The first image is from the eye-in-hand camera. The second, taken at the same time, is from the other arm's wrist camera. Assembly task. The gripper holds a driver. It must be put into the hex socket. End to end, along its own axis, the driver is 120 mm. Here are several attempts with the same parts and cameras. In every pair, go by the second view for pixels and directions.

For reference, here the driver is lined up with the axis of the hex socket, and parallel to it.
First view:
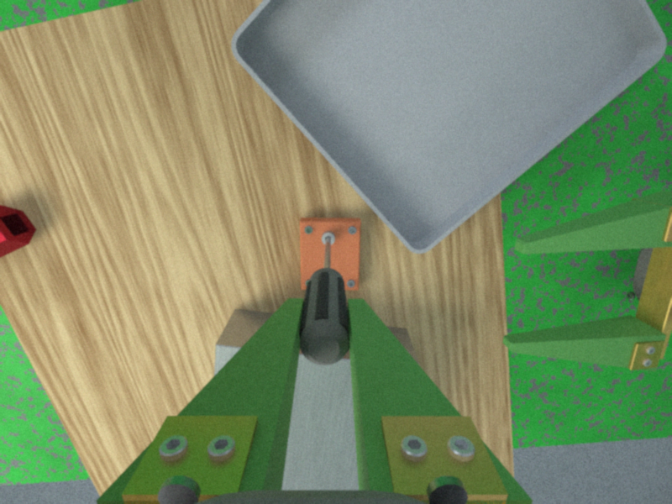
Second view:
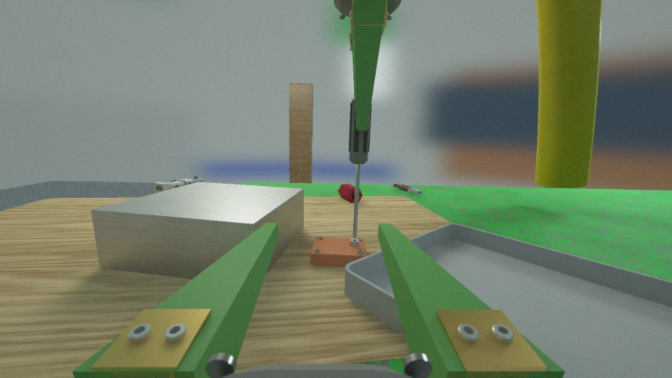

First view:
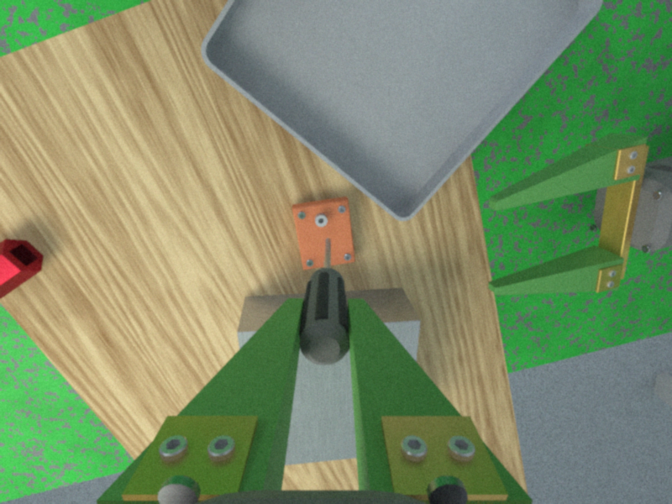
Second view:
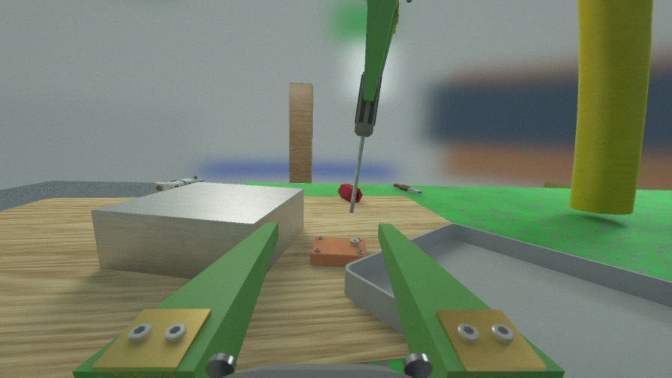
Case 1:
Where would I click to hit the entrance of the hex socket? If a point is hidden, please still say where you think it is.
[354, 240]
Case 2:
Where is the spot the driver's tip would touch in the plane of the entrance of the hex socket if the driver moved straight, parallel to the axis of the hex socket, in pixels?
[350, 240]

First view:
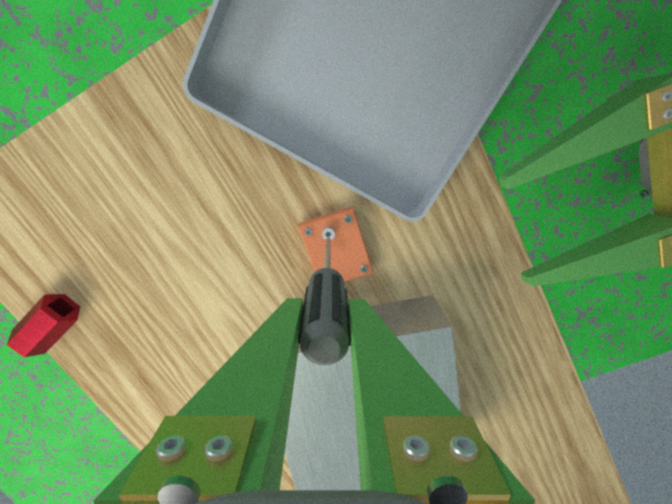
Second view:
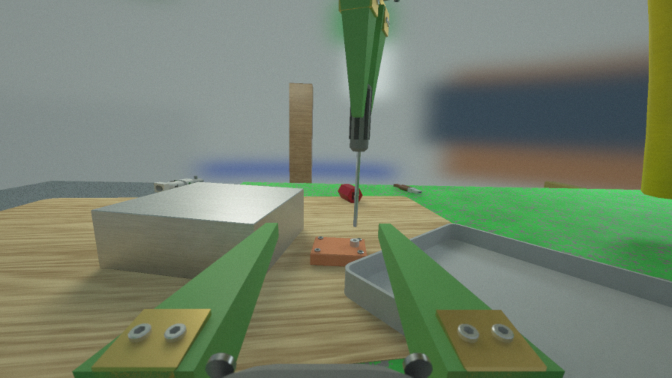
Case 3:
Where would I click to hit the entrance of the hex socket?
[354, 240]
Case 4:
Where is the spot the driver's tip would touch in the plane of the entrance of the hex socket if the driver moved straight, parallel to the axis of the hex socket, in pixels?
[354, 240]

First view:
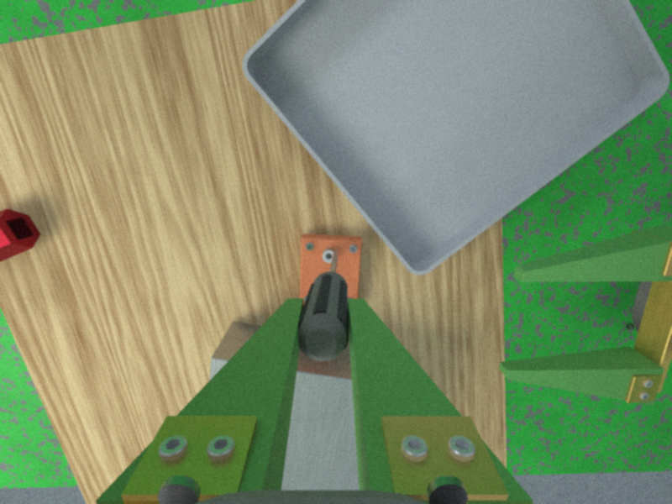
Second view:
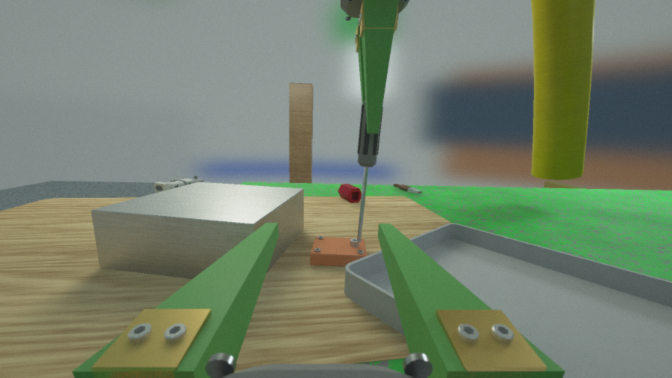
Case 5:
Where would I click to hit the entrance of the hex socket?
[354, 240]
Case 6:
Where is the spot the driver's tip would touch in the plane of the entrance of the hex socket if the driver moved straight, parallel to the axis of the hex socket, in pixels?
[358, 242]

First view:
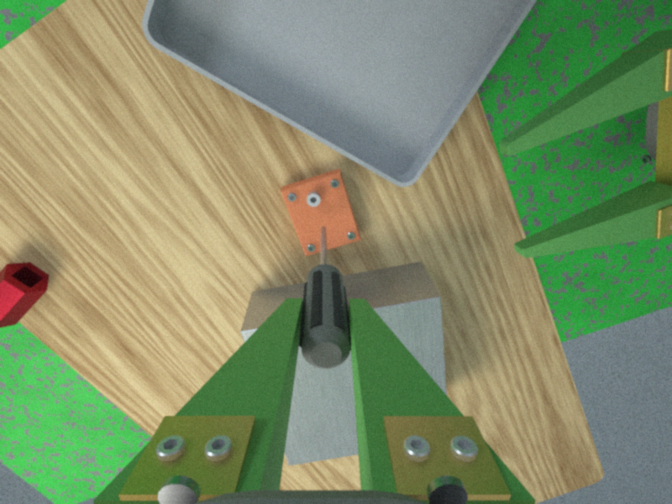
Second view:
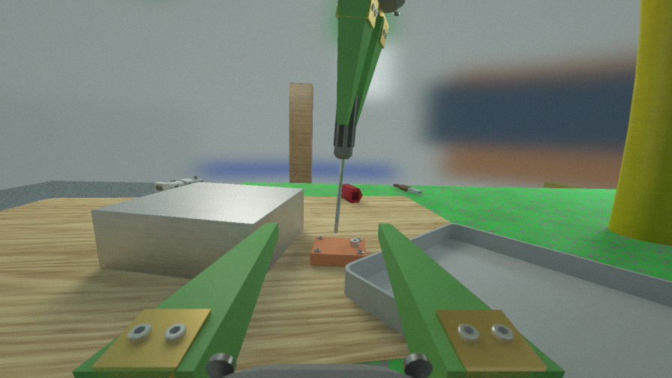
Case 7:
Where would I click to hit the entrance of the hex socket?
[354, 240]
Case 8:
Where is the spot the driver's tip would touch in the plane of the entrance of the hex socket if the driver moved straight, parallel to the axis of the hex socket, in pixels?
[335, 239]

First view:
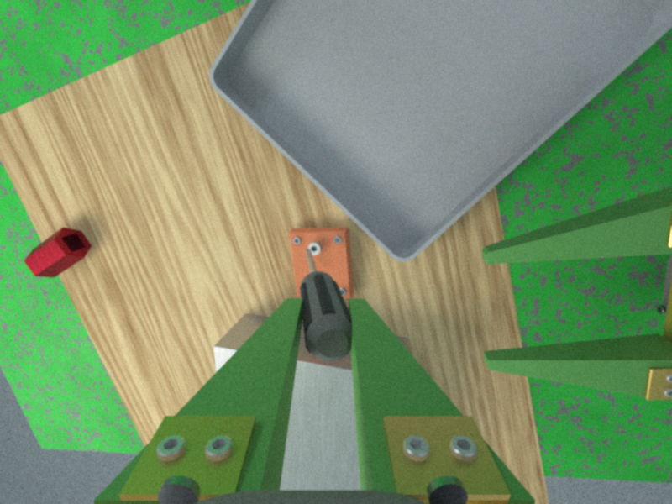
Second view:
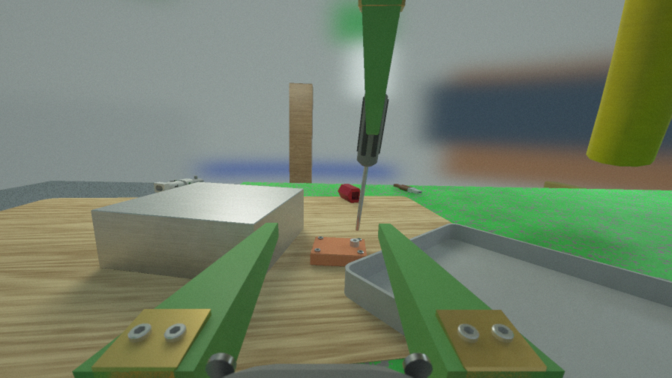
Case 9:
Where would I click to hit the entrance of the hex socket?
[354, 240]
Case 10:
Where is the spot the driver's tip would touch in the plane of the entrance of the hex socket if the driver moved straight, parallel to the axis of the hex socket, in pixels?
[356, 239]
